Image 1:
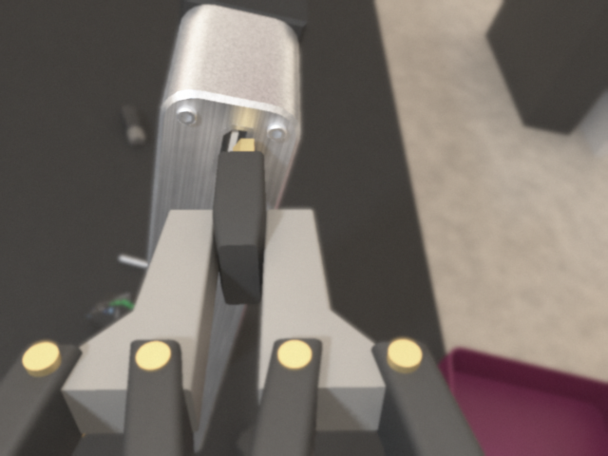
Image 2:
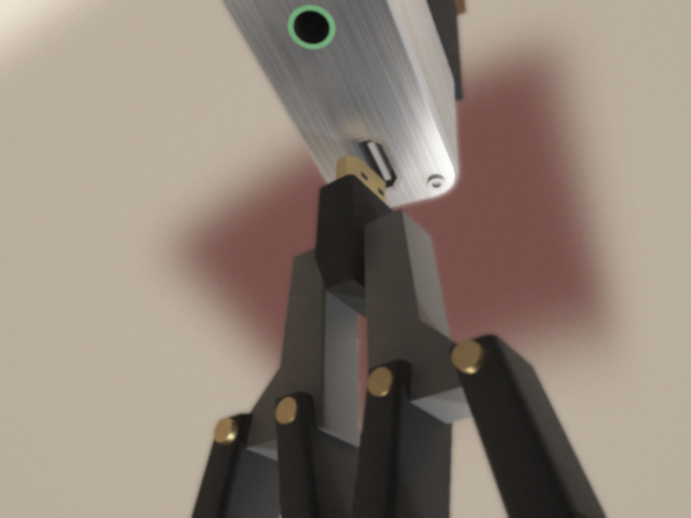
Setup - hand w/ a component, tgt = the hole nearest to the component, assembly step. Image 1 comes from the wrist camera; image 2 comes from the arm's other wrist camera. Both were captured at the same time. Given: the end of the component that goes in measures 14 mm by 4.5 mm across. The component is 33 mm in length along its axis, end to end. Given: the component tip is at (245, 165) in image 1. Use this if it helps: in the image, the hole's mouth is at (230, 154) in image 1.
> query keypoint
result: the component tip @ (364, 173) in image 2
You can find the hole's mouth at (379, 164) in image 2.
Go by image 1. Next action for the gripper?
Swing the component's tail end 7° away from the camera, pivoting on its tip. Twist it 13° clockwise, as seen from its tail end. Shift the component 0.003 m left and 0.001 m towards the camera. Then push it straight in.

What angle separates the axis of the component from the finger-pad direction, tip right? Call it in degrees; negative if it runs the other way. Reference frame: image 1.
-2

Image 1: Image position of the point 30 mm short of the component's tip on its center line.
(240, 265)

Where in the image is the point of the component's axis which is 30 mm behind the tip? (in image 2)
(362, 289)

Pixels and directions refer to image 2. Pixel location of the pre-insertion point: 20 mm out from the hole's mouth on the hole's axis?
(375, 229)

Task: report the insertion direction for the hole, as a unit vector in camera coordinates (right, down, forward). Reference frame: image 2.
[0.08, -0.75, 0.65]

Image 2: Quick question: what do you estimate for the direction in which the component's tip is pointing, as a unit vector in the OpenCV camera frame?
[0.03, -0.82, 0.57]

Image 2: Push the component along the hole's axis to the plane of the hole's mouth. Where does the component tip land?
(364, 166)

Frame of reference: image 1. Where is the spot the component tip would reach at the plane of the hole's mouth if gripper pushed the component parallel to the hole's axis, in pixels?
(245, 158)

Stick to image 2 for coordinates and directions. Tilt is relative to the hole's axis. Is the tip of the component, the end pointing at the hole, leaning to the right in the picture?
No

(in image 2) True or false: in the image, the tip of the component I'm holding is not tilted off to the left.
False

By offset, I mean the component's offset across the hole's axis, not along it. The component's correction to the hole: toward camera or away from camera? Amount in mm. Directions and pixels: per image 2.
Toward camera, 1 mm.

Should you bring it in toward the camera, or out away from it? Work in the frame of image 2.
In toward the camera
